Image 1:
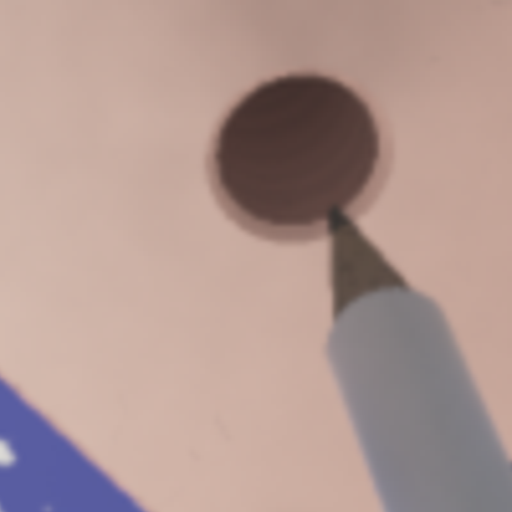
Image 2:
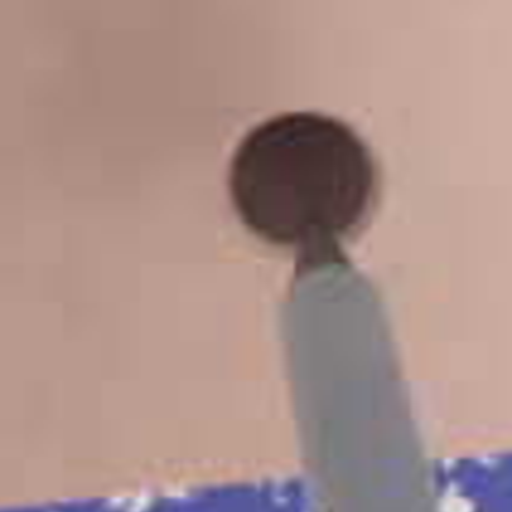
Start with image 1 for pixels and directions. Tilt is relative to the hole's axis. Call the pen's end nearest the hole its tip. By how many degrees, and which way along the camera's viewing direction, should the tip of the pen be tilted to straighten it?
3° away from the camera
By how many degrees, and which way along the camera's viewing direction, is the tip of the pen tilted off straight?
3° toward the camera
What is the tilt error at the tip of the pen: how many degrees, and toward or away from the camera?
3° toward the camera
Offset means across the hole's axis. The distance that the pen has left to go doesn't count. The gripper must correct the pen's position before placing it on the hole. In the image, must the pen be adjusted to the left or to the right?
To the left
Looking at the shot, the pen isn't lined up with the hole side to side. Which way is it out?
Right
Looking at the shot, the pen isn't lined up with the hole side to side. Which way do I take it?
Left
